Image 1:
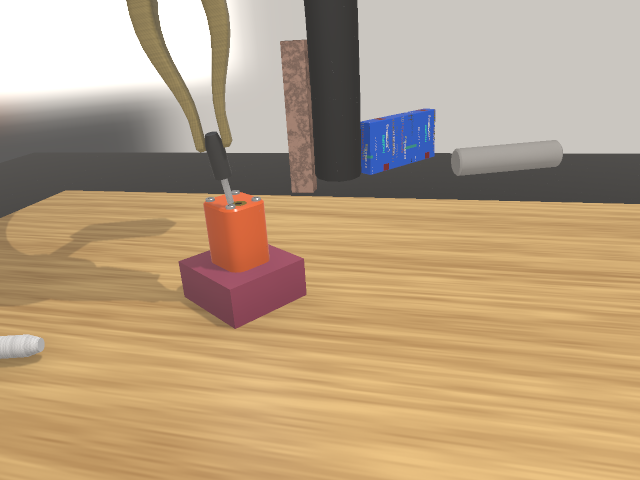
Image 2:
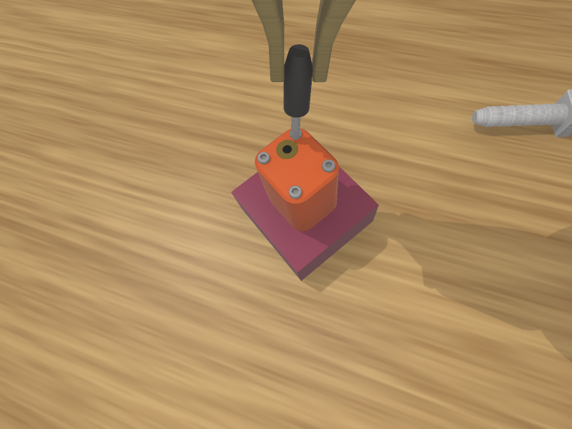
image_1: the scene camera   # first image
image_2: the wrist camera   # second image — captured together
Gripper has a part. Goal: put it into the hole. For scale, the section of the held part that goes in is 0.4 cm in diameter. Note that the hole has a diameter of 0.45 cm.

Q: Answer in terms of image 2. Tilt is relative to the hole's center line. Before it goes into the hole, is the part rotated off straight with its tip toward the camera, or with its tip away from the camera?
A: It's rotated with its tip toward the camera.
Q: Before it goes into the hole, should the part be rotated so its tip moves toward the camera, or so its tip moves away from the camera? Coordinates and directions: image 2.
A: It should be rotated so its tip moves away from the camera.
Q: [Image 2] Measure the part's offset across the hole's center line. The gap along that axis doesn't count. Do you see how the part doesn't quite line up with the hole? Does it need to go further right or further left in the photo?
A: It needs to go further left.
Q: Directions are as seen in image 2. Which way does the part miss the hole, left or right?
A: right
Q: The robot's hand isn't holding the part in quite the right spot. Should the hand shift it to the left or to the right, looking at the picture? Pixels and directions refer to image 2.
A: It should shift it to the left.
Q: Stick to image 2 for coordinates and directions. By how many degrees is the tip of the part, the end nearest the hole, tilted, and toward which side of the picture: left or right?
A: 8° to the left
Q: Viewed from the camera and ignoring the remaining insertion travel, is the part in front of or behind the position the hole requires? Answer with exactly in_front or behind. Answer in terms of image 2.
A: behind
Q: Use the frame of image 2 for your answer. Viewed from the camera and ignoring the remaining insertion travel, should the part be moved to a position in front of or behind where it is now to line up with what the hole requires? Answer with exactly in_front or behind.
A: in_front
